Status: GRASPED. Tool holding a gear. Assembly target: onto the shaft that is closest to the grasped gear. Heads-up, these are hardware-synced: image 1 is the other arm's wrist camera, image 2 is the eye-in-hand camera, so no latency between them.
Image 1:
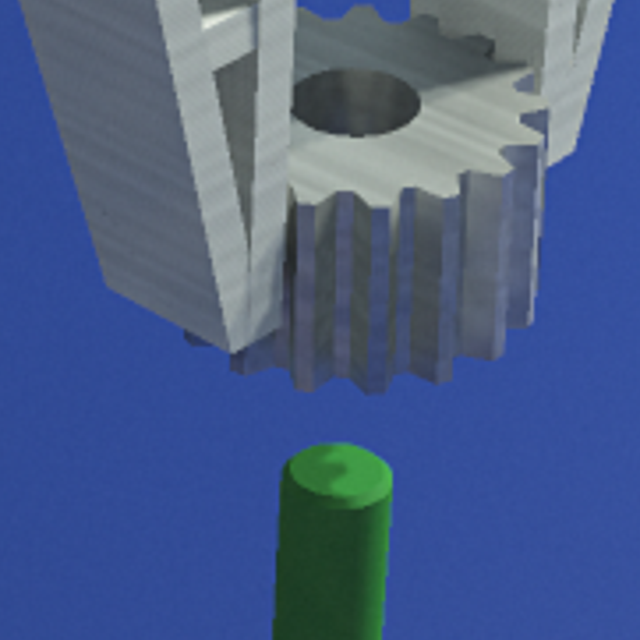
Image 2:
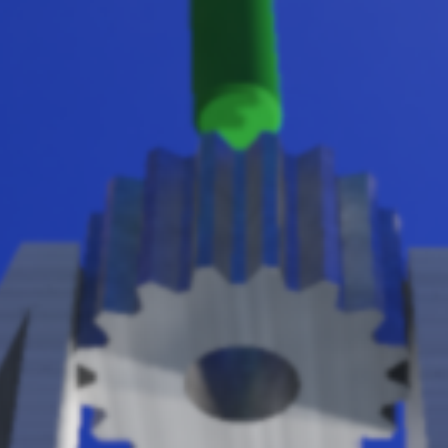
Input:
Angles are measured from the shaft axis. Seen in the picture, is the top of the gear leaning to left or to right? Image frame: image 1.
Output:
left

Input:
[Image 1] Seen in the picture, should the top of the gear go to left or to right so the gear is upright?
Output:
right

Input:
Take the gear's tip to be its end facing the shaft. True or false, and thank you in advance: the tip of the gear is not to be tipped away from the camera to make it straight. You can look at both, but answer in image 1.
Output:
True

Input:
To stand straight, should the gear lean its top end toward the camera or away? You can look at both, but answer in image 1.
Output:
away

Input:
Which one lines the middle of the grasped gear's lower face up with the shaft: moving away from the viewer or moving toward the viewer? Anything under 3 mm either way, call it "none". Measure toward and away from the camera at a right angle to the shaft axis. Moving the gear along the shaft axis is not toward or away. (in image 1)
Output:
none
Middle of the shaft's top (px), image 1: [337, 469]
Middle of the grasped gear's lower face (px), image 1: [349, 285]
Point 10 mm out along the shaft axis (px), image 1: [344, 352]
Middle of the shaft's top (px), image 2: [237, 122]
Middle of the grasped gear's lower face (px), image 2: [243, 247]
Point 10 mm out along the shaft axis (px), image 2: [241, 199]
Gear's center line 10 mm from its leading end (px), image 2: [242, 338]
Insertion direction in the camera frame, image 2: [-0.04, -0.61, 0.79]
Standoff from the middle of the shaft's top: 15.6 mm
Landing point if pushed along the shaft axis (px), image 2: [237, 122]
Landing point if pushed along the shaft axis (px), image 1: [338, 469]
